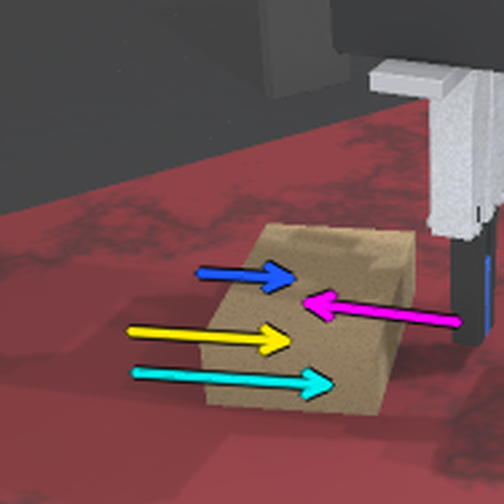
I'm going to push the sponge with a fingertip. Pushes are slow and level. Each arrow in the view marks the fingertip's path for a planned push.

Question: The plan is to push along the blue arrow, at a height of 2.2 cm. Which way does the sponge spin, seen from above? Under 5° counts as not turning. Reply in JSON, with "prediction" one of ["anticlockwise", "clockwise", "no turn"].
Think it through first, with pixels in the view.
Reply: The push goes from [200, 273] to [288, 278].
In the view, it goes mostly right.
The center of mass is at [318, 312]. Projected to the push's height, it's at [317, 294].
The push's line passes above the center of mass.
Pushing right, above the center of mass, turns it clockwise.
Answer: {"prediction": "clockwise"}
